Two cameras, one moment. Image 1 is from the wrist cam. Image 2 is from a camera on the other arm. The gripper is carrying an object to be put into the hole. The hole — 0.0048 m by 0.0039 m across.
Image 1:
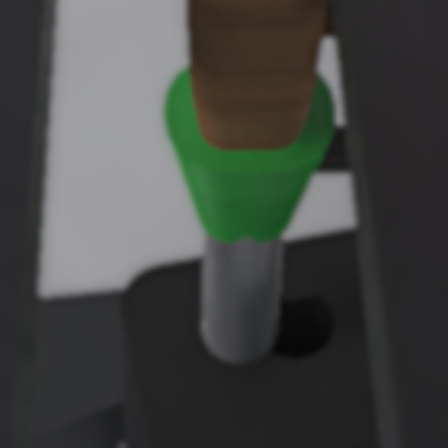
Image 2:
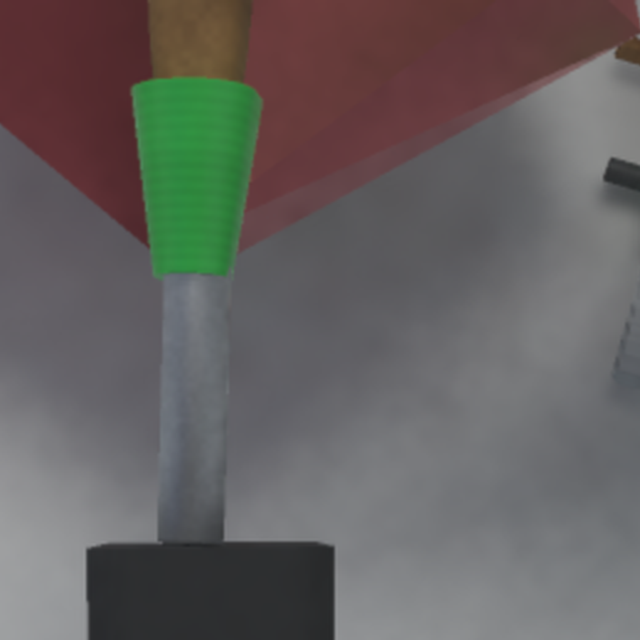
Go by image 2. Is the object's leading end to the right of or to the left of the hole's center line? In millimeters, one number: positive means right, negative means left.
-0.1
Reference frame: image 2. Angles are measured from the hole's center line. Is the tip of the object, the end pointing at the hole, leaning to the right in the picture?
No
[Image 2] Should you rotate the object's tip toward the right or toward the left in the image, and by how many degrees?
Toward the right, 2°
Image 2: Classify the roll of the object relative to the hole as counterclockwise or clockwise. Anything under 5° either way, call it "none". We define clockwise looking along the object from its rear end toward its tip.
clockwise
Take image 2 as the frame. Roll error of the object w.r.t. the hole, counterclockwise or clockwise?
clockwise
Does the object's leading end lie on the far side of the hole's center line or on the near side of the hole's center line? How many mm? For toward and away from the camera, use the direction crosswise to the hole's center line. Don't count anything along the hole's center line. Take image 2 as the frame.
near side, 3.4 mm
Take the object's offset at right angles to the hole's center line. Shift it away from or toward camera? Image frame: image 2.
Away
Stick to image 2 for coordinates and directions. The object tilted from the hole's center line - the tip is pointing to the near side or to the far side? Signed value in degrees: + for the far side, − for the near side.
1
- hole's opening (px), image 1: (294, 322)
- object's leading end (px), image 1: (239, 329)
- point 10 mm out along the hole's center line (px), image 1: (301, 236)
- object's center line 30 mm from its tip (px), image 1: (252, 61)
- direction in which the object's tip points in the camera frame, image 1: [0.00, 0.66, 0.75]
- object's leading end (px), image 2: (185, 542)
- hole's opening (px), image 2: (187, 545)
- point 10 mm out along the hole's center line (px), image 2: (185, 375)
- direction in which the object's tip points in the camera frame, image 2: [-0.03, 1.00, 0.06]
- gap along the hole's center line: 0.2 mm
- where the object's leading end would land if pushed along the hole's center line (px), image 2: (185, 546)
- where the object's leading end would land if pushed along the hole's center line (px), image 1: (239, 331)
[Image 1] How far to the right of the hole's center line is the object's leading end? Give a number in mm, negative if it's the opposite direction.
-3.2
